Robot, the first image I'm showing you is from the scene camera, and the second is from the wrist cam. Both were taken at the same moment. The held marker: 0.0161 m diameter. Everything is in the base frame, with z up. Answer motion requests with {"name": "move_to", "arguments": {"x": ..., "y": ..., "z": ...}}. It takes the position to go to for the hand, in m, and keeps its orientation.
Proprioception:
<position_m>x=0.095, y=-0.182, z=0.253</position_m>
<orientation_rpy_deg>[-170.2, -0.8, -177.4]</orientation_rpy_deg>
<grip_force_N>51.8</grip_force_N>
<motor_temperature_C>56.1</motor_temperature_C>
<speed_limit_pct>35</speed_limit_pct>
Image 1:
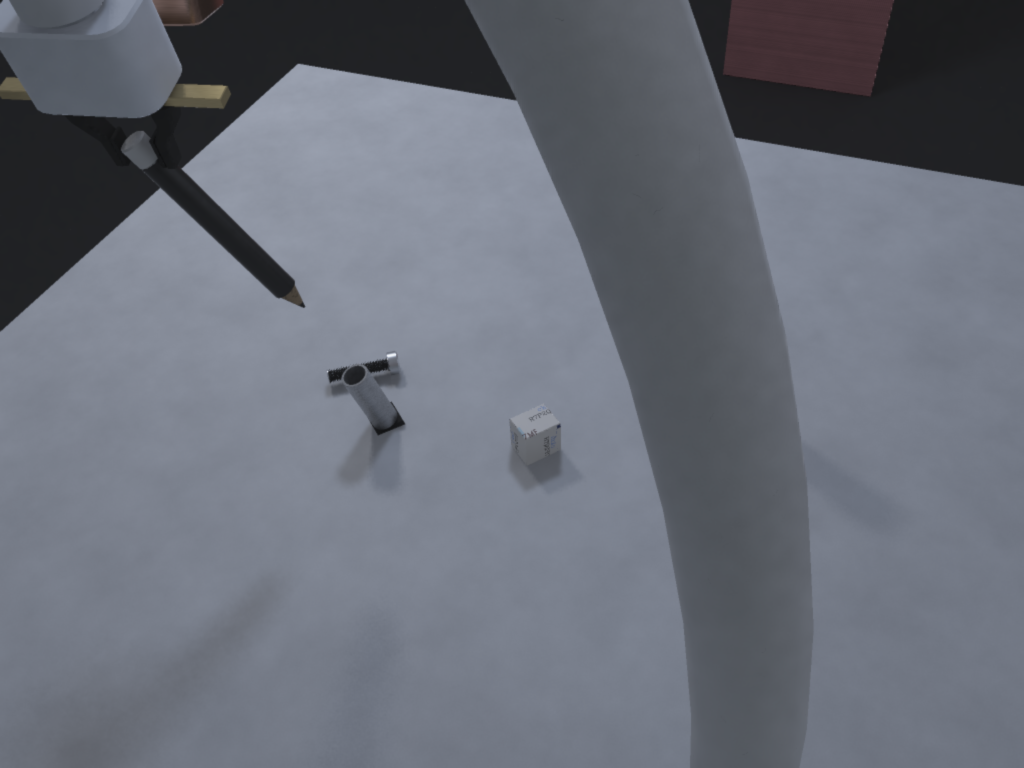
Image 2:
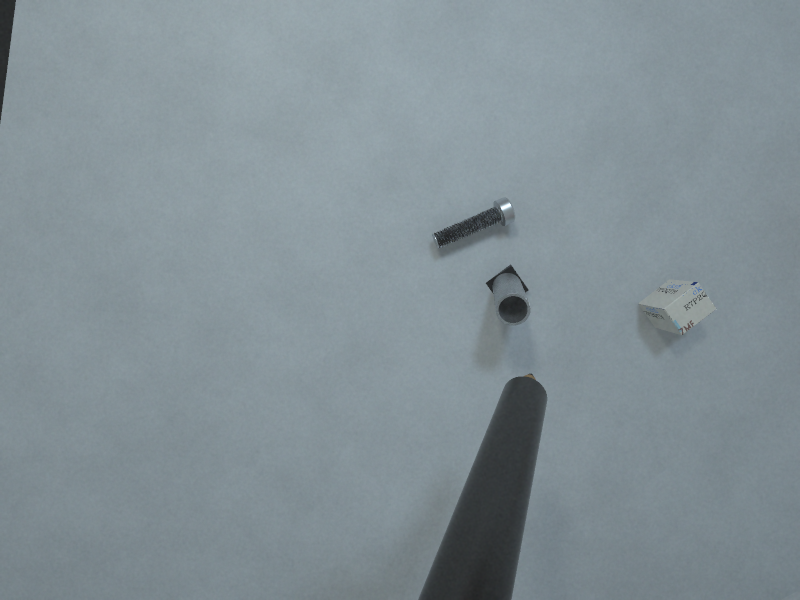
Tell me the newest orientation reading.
[-170.2, -0.8, -177.4]

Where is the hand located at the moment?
x=0.095, y=-0.182, z=0.253

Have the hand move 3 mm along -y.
{"name": "move_to", "arguments": {"x": 0.095, "y": -0.185, "z": 0.253}}
